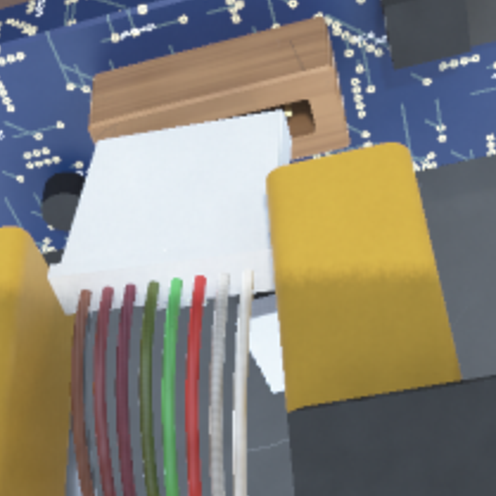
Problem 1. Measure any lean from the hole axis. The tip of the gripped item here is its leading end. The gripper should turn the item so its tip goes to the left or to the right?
So the tip goes to the left.
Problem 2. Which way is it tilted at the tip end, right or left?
right
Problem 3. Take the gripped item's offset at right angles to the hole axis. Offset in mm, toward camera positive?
2.6 mm
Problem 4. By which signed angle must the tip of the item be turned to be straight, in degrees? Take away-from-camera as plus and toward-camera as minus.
-2°
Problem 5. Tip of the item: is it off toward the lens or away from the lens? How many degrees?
Away from the lens, 2°
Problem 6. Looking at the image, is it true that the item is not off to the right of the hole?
Yes
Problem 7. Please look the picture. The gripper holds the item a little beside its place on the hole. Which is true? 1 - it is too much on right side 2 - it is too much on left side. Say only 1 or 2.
2
